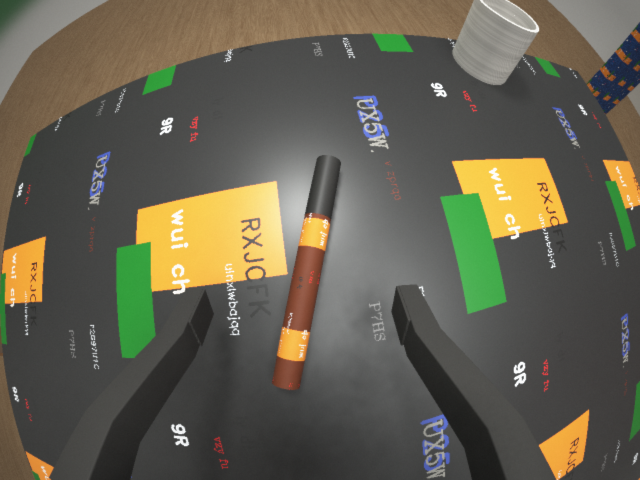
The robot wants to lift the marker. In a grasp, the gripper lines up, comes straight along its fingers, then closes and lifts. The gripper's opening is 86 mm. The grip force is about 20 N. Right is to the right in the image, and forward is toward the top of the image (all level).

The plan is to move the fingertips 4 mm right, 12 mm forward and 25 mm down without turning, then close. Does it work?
Yes

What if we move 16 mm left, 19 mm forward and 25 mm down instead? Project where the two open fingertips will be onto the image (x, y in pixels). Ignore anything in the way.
(203, 270) and (352, 268)
